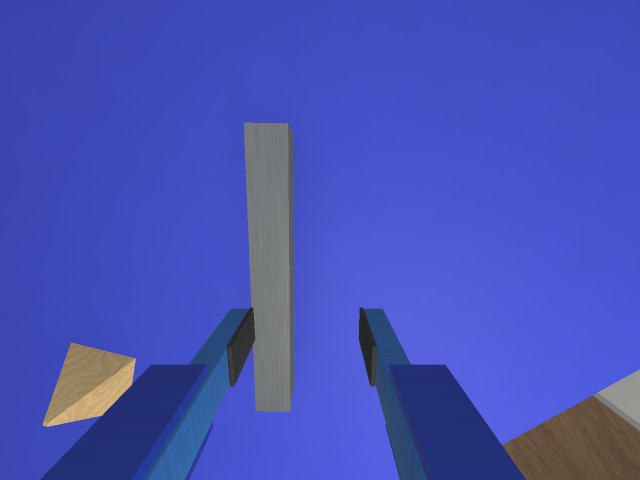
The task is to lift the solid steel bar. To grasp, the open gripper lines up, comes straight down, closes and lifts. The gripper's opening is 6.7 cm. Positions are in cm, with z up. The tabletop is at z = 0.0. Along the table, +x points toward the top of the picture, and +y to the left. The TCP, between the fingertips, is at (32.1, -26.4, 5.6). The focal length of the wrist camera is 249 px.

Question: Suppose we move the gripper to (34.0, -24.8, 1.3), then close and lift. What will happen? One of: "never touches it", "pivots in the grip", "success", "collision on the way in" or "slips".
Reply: success

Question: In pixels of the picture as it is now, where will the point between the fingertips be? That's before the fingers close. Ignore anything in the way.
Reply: (289, 272)

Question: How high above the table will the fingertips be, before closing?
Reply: 1.3 cm

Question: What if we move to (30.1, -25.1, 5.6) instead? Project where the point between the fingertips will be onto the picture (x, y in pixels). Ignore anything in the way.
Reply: (286, 350)

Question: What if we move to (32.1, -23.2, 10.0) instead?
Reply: (232, 372)

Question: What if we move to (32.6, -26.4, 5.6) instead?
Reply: (306, 315)
